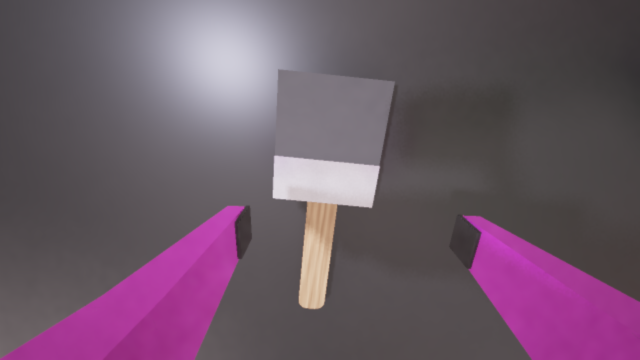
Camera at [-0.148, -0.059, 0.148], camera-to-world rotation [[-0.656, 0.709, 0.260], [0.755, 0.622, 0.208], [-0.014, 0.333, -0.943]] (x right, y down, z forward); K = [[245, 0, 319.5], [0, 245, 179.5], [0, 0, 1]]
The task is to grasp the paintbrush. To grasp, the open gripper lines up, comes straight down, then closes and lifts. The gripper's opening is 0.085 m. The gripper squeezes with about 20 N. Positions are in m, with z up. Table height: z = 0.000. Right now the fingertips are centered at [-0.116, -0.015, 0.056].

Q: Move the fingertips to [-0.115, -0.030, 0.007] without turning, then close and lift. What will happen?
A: It's held firmly, and lifts cleanly.
